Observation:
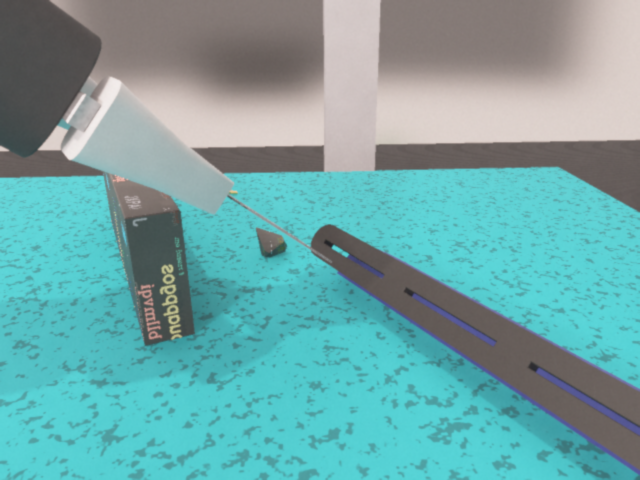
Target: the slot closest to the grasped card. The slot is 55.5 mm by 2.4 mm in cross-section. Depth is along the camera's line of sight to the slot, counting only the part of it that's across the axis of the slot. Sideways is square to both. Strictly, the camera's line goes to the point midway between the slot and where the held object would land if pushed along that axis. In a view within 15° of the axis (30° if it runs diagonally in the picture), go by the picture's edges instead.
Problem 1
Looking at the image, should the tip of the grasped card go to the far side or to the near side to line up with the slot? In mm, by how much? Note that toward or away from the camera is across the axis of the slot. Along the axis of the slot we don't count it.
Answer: 2 mm to the near side
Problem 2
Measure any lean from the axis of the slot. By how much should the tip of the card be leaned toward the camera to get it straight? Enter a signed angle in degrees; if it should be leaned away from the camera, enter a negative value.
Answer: -3°
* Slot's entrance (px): (351, 257)
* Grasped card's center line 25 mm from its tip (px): (269, 221)
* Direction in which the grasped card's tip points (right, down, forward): [0.68, 0.45, 0.58]
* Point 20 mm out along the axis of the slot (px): (327, 241)
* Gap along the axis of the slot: 30 mm
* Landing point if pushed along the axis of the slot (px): (342, 268)
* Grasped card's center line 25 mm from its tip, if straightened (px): (270, 222)
